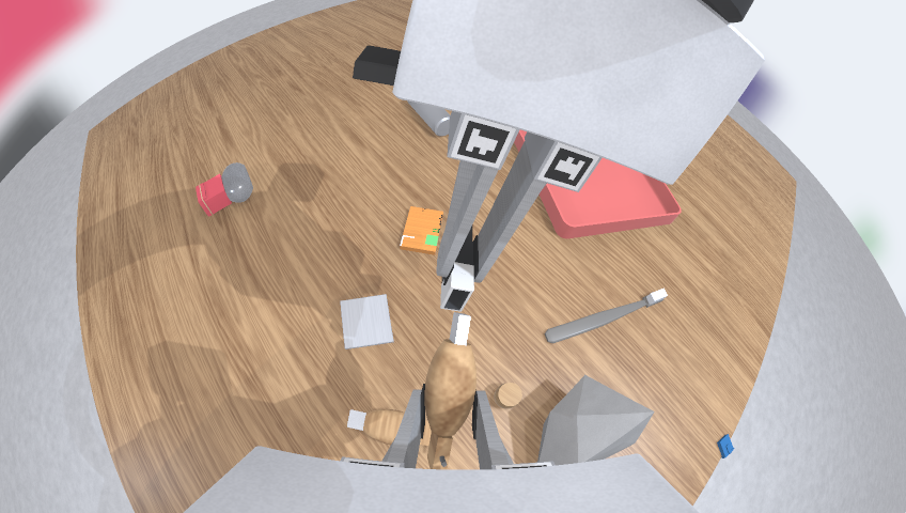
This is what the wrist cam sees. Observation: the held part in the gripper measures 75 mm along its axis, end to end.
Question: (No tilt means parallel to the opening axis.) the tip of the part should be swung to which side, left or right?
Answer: left
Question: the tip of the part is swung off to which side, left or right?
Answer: right
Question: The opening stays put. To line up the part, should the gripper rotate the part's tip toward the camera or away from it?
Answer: Rotate the tip 33° away from the camera.
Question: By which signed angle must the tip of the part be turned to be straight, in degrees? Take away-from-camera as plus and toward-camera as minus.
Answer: +33°
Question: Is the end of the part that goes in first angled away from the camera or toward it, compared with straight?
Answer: toward
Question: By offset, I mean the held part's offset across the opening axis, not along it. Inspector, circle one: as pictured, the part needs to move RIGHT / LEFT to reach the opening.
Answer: Left
